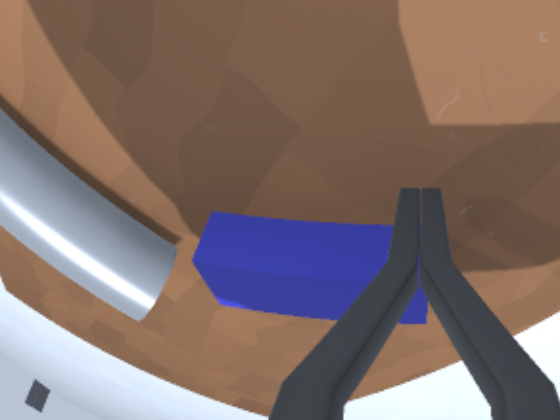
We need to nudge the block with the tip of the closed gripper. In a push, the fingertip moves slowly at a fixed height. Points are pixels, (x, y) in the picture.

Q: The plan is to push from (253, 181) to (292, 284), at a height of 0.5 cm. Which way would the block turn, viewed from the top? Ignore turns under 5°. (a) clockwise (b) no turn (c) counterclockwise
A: c
